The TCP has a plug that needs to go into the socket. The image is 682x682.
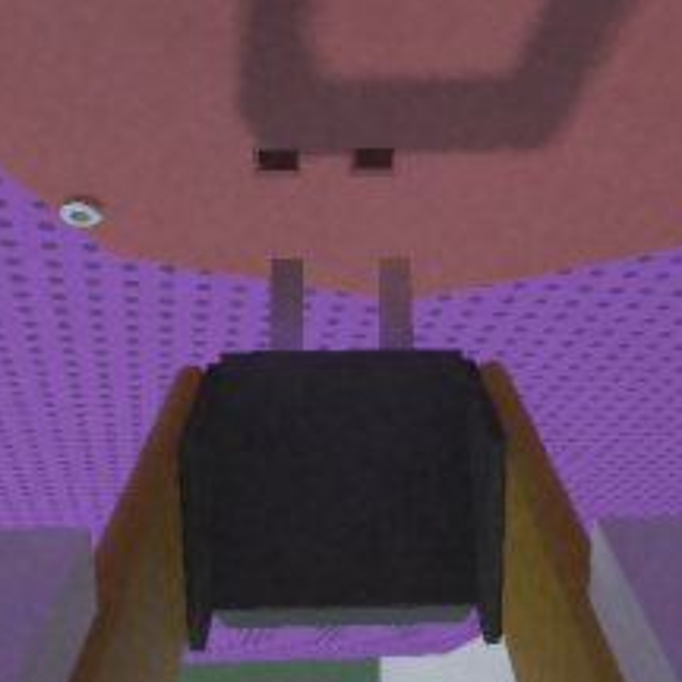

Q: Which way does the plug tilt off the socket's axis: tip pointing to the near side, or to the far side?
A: Near side
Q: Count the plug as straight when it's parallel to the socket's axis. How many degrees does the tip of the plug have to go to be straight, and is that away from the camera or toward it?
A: 1.6°, away from the camera
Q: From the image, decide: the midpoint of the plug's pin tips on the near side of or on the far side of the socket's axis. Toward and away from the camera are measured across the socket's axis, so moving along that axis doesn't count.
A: Near side
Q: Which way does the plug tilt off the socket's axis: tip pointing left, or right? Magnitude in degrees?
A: 1.2 degrees right
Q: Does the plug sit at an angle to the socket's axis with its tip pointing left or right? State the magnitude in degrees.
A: 1.2 degrees right
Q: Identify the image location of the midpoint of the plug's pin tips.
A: (340, 265)
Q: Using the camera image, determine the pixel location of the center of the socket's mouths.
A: (326, 163)
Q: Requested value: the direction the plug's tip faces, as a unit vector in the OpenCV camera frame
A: [-0.03, -0.91, 0.41]
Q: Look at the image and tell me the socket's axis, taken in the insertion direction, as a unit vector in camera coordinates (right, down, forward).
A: [-0.05, -0.90, 0.44]
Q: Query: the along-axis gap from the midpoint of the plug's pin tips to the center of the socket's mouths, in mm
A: 17.3
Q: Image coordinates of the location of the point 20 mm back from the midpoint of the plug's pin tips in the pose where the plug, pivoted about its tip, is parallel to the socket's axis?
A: (346, 433)
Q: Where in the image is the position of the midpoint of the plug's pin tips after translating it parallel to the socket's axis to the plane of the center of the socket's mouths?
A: (336, 139)
